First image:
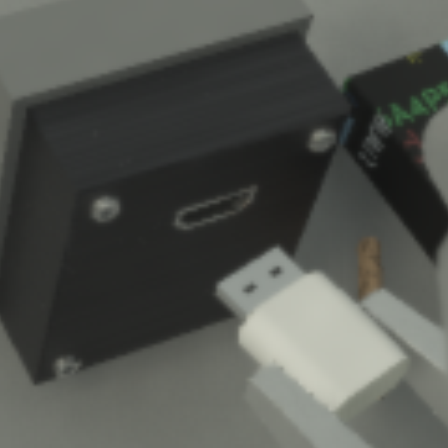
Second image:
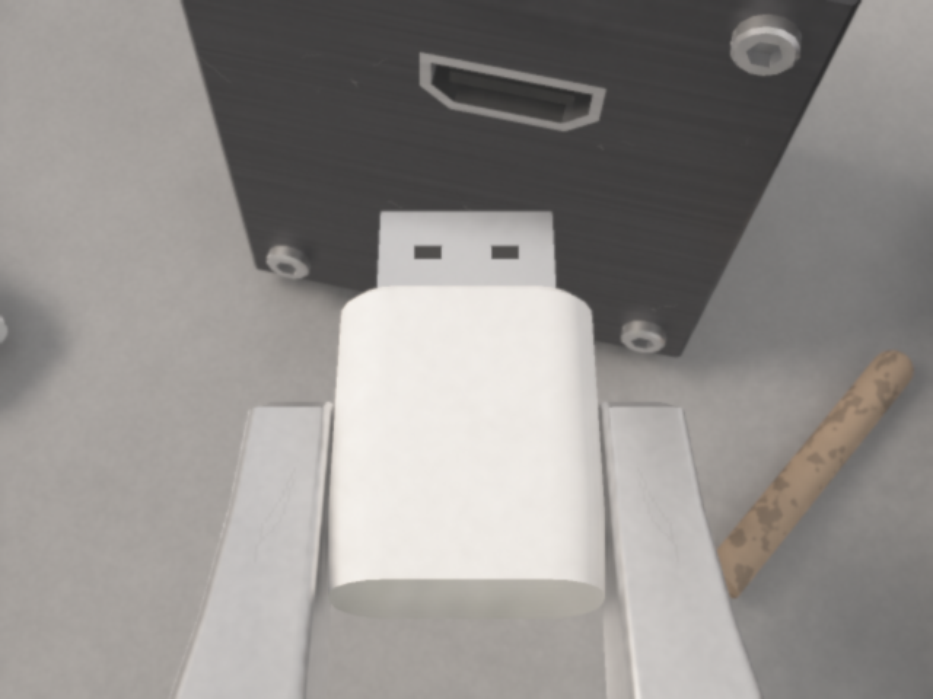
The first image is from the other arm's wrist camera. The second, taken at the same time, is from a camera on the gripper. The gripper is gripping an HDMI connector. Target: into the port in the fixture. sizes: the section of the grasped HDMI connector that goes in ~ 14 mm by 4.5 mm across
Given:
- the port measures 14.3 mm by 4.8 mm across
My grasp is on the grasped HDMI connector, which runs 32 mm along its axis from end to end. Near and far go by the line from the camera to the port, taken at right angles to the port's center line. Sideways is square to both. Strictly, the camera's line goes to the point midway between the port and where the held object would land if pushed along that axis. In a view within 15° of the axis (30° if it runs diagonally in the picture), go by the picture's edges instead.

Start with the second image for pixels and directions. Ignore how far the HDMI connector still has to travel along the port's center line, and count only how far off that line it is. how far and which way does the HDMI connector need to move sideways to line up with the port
0.8 mm right
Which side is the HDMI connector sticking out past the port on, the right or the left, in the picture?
left
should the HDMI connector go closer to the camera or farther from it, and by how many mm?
closer to the camera, 1.2 mm
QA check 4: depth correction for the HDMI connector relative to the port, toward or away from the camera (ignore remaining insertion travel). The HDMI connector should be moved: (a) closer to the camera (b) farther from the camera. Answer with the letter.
a
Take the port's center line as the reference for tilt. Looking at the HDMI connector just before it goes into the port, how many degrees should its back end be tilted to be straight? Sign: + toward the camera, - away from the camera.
-5°
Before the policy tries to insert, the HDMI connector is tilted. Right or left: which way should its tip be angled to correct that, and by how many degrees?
Right, 12 degrees
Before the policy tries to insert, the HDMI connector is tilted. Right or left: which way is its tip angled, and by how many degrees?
Left, 12 degrees
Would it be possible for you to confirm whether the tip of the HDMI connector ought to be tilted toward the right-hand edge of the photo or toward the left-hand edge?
It ought to be tilted toward the right-hand edge.
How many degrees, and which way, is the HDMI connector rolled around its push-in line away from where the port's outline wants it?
3° counterclockwise.
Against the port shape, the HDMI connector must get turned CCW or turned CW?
CW
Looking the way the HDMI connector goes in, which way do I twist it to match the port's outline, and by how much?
Clockwise, 3°
